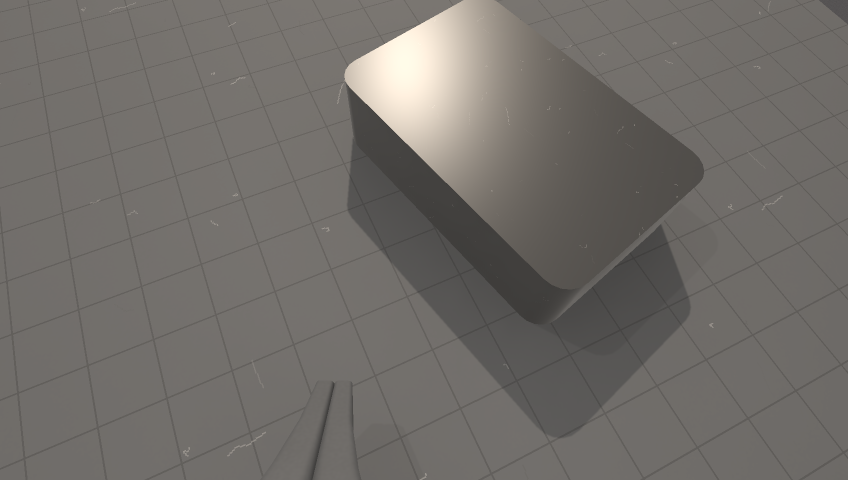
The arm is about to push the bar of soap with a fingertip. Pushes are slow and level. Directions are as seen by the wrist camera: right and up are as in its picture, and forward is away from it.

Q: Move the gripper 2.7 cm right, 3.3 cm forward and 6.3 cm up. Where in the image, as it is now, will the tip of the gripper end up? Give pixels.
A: (455, 136)

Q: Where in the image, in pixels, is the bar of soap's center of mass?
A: (508, 148)

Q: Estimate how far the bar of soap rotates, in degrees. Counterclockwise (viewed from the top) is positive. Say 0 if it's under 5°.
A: -22
